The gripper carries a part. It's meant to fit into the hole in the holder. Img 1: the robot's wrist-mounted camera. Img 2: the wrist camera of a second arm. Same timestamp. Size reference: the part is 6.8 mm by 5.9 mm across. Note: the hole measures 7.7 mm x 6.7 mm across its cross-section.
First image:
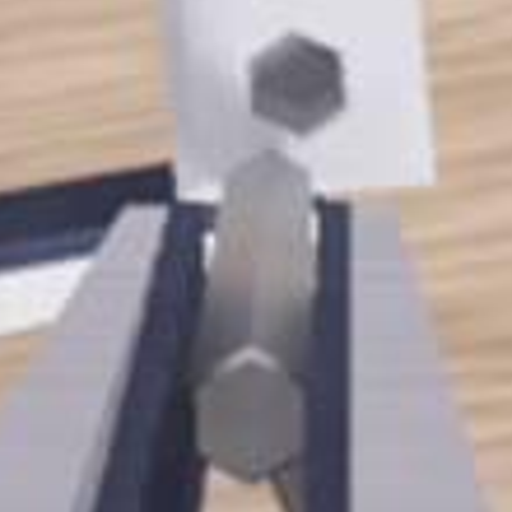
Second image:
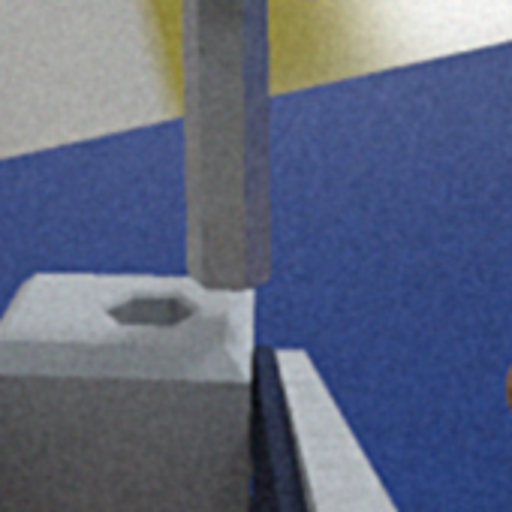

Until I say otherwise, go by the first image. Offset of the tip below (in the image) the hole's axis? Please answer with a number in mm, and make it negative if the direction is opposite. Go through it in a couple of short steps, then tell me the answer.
Tip at (268, 193), hole at (295, 84)
Gap along the axis ≈ 3.5 mm
Pushed straight in, it lands at (271, 179)
Its miss has a component of 95.2 px down in the image
Scale that way ≈ 13.83 px/mm
Offset = 95.2 / 13.83 = 6.9 mm
Answer: 6.9
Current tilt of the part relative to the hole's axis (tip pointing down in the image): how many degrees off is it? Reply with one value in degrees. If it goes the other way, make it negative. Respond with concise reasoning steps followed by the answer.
Tip at (268, 193)
30 mm back along its center line: (257, 343)
If it were straight, that would be at (238, 357)
The difference has a component of 13.5 px up in the image
At about 18.46 px/mm, that's 13.5 / 18.46 = 0.7 mm
Its back end leans asin(0.7 / 30) = 1° that way, so its tip points down in the image
Answer: 1
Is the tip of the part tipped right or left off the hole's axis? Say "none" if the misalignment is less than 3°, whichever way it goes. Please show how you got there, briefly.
Tip at (268, 193)
30 mm back along its center line: (257, 343)
If it were straight, that would be at (238, 357)
The difference has a component of 18.1 px right
At about 18.94 px/mm, that's 18.1 / 18.94 = 1.0 mm
Its back end leans asin(1.0 / 30) = 2° that way, so its tip points left
Answer: none
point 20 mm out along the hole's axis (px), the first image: (282, 160)
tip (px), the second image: (229, 280)
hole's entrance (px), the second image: (150, 307)
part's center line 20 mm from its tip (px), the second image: (225, 36)
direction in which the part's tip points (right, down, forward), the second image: [0.02, 0.99, 0.17]
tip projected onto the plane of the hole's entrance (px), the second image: (228, 320)
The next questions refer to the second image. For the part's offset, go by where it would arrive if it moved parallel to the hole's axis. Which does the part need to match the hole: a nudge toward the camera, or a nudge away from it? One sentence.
It needs a nudge away from the camera.
